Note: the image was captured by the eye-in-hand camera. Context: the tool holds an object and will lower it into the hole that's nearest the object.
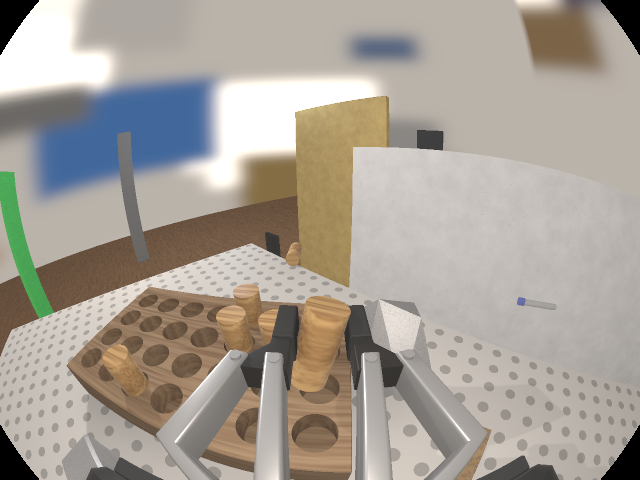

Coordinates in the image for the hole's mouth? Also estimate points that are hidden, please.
(319, 387)

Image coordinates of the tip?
(307, 378)

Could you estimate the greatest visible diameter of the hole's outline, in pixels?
40 px

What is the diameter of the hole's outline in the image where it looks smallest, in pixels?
32 px

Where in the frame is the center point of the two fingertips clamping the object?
(321, 318)

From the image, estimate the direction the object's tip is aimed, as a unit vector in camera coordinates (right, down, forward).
[-0.23, 0.96, 0.18]

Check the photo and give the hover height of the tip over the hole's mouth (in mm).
15 mm

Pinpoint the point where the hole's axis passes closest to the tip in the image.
(319, 373)

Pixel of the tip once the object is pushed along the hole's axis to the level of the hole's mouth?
(308, 391)

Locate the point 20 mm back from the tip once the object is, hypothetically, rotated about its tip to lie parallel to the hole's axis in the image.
(305, 355)

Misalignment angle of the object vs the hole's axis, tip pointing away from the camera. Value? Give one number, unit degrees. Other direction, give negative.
-9

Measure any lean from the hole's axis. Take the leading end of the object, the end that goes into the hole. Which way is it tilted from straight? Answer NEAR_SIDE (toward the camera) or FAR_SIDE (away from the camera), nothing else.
NEAR_SIDE

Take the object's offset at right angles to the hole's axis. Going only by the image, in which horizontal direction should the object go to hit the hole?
Rightward

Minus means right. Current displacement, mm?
7 mm

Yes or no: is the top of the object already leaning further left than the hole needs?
no

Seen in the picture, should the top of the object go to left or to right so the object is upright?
left

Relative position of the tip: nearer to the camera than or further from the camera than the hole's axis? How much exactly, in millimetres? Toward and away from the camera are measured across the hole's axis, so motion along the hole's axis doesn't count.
nearer, 3 mm

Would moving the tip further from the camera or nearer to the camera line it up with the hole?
further
